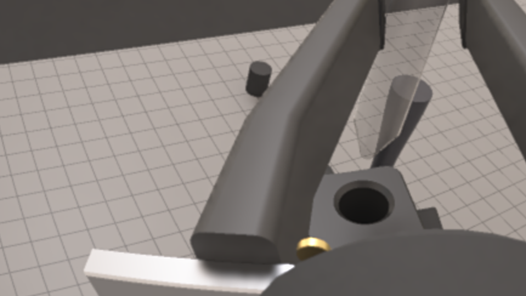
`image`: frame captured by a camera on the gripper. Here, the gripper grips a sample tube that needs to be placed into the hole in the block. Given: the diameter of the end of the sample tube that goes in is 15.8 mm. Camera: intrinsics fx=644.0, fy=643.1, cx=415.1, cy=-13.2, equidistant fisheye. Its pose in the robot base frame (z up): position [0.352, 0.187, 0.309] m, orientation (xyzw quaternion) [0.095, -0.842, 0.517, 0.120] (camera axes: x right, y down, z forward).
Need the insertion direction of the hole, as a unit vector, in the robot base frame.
[-0.22, -0.03, -0.98]

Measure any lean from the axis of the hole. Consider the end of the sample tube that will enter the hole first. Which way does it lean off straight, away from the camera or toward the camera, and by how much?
Toward the camera, 2°

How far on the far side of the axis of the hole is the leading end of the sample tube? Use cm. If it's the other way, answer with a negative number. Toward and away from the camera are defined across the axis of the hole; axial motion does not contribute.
+0.25

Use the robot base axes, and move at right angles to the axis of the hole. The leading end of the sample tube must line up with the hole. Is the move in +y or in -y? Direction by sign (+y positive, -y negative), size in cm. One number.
+0.25

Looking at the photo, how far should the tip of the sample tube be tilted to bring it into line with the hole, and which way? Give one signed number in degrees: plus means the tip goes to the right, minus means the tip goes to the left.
12°
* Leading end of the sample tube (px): [366, 155]
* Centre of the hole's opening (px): [364, 201]
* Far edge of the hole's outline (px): [364, 183]
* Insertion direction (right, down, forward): [-0.08, 0.88, 0.47]
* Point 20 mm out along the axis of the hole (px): [365, 161]
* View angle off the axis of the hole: 42°
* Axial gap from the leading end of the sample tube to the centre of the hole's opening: 2.06 cm
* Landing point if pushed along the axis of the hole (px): [364, 196]
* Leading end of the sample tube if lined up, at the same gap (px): [366, 160]
